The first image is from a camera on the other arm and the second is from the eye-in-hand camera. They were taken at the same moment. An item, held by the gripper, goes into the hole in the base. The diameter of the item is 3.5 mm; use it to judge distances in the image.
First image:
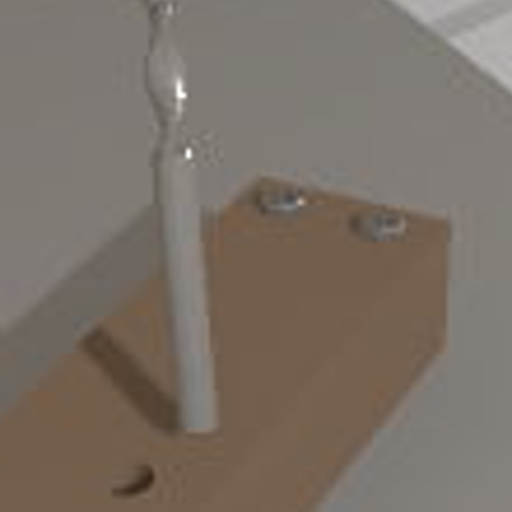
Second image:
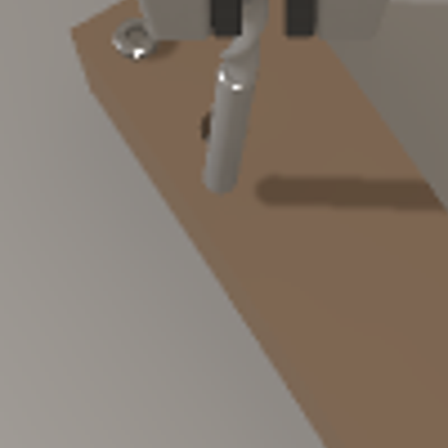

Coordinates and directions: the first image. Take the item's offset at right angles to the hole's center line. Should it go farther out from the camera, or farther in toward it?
Farther in toward the camera, 3.3 mm.
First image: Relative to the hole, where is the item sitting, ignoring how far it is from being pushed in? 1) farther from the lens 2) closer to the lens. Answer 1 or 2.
1
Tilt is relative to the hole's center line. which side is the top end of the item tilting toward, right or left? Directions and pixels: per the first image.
left
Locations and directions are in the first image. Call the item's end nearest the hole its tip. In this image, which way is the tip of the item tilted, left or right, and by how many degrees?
Right, 3.4 degrees
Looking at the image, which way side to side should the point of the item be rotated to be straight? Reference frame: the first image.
Left
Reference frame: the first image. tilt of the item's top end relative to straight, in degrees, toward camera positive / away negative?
-6.8°
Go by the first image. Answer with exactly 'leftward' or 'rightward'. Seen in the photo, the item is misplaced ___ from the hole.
rightward
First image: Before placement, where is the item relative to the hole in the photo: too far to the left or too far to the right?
It's too far to the right.
